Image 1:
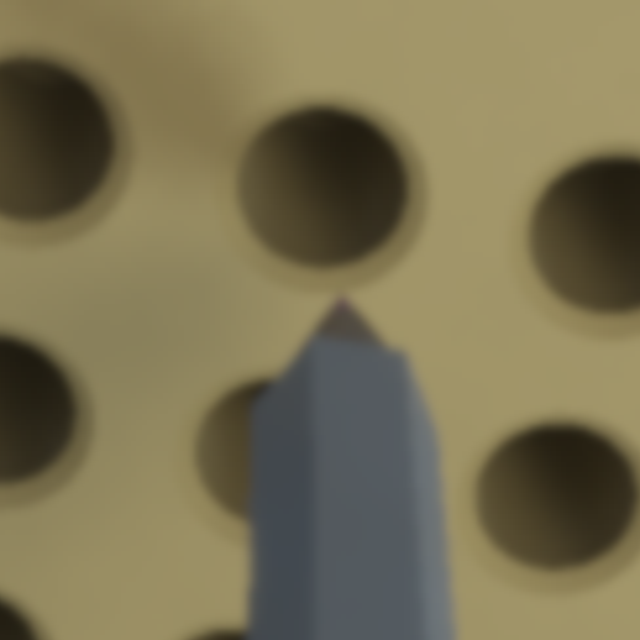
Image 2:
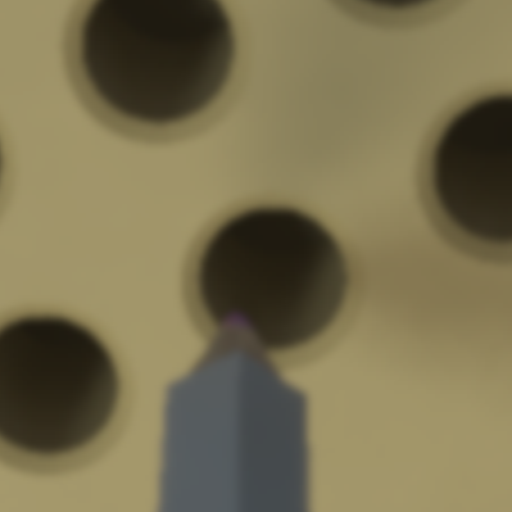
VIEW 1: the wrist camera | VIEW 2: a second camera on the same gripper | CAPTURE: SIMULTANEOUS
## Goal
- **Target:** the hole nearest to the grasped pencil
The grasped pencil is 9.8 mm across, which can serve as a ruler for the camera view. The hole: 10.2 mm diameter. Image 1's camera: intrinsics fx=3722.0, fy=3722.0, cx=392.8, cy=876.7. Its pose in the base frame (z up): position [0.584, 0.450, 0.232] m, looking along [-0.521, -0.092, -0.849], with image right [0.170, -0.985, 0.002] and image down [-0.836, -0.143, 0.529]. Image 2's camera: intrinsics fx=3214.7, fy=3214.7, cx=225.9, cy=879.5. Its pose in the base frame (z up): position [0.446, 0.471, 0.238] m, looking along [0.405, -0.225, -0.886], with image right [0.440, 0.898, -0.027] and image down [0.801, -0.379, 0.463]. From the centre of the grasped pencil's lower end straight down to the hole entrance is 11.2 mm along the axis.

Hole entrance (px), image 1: (322, 195)
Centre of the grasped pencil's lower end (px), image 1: (342, 304)
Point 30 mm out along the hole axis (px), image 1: (314, 411)
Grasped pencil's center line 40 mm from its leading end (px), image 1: (351, 597)
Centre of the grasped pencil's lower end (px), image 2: (235, 321)
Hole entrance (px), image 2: (272, 283)
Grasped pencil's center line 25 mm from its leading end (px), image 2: (232, 478)
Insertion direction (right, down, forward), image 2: [0.03, -0.46, 0.89]
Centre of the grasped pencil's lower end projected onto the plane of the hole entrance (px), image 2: (239, 270)
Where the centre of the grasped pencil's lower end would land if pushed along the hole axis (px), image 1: (344, 228)
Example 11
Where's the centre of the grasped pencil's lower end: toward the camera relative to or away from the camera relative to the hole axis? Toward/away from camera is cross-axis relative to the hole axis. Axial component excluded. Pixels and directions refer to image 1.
Away
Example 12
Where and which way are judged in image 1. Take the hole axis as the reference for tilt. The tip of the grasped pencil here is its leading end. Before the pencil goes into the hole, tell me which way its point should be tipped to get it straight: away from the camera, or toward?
Toward
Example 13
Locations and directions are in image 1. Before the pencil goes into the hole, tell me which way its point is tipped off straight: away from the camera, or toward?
Away
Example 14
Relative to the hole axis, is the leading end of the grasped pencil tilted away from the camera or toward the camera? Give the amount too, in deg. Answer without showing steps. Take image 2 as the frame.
Toward, 3 degrees
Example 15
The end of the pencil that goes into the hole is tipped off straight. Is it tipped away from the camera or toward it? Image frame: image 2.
toward
